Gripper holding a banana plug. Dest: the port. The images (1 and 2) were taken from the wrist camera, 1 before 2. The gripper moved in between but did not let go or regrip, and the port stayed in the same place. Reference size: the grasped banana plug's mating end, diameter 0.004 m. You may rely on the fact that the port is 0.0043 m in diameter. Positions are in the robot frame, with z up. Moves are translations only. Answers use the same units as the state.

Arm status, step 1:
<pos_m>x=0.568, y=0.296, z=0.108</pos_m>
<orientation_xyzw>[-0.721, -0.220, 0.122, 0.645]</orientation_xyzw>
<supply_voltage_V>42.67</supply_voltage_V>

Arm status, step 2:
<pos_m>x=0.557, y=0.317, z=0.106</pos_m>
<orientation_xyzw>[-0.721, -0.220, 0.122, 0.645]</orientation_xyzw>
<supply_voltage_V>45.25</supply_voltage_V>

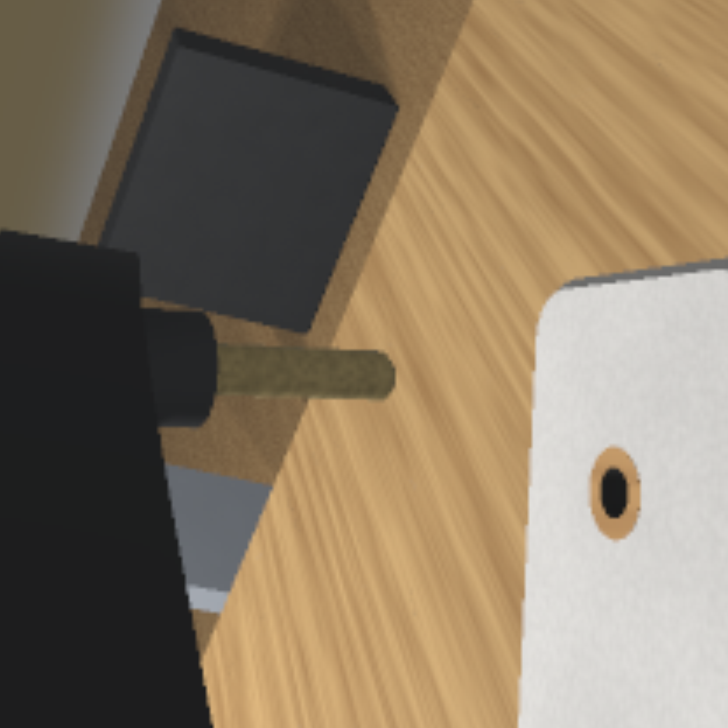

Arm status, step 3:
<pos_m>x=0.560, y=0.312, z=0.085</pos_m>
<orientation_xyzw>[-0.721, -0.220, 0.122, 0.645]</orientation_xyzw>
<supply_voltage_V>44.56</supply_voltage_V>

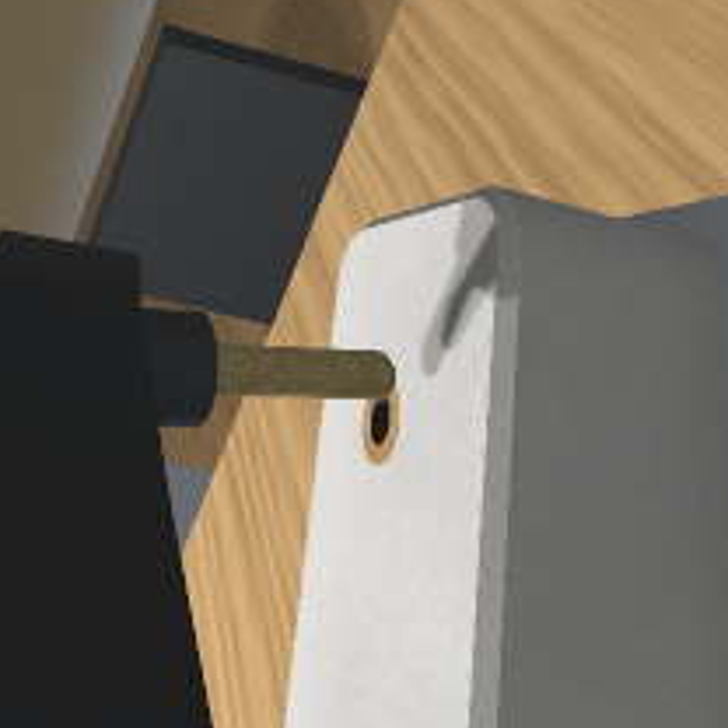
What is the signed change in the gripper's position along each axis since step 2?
x=0.003, y=-0.005, z=-0.021
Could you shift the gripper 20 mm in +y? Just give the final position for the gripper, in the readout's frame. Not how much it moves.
x=0.560, y=0.332, z=0.085
